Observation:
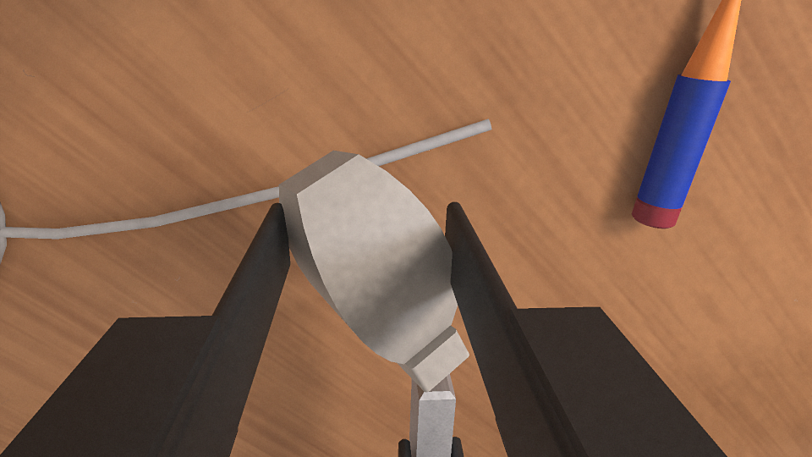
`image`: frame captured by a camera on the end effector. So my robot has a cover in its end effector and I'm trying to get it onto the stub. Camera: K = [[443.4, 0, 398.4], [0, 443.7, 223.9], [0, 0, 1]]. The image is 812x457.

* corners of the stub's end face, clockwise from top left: (418, 354), (441, 353), (450, 390), (424, 391)
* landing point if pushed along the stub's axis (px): (424, 377)
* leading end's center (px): (426, 353)
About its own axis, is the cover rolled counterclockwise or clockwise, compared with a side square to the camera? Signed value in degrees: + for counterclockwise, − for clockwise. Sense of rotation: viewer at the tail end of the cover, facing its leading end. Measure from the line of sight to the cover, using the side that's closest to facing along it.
11.8
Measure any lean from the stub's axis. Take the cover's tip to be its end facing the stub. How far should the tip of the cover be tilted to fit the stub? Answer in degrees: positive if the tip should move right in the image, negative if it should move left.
-26.3°
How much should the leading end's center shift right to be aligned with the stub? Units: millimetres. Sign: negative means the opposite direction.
2.4
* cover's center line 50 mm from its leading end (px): (343, 215)
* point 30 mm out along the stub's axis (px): (438, 287)
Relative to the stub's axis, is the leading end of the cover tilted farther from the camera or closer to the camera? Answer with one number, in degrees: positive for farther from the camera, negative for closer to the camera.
6.5
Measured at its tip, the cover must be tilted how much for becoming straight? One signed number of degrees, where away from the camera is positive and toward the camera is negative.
-6.5°
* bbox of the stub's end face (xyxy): [418, 353, 450, 391]
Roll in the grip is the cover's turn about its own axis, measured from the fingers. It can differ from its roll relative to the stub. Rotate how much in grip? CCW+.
-25.9°
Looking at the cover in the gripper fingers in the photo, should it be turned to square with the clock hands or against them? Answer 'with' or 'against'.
with
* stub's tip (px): (433, 371)
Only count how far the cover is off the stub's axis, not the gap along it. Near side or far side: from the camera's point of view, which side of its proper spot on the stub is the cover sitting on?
Near side
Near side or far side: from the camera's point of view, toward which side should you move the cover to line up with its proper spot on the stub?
Far side
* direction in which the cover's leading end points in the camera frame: [0.43, 0.80, 0.41]
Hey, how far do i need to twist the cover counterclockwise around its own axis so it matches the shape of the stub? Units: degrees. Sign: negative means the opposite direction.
-25.5
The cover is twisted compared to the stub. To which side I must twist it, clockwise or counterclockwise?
Clockwise
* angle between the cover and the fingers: 88.6°
